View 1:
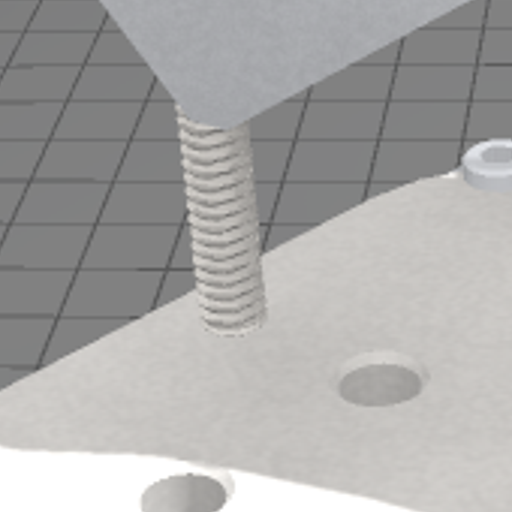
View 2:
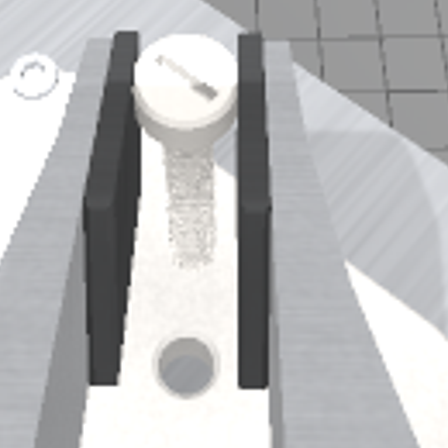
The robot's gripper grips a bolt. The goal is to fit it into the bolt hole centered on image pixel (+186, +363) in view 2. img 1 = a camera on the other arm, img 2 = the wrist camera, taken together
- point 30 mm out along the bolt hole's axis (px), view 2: (178, 244)
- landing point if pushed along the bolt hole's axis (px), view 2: (193, 267)
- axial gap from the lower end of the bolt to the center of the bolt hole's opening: 4 mm
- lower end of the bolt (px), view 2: (193, 251)
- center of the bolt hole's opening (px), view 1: (379, 378)

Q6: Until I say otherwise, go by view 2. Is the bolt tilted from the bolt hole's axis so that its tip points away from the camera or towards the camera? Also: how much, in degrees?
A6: 0°
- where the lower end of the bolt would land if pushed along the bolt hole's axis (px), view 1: (239, 369)
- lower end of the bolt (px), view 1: (233, 320)
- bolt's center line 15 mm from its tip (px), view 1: (214, 134)
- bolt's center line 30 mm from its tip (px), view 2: (187, 115)

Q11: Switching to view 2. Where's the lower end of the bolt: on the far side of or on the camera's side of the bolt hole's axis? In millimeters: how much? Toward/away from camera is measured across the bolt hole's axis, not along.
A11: far side, 10 mm

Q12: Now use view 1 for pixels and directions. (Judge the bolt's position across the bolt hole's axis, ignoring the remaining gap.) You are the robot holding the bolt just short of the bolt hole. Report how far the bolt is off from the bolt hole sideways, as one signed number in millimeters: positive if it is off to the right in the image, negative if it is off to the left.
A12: -10 mm
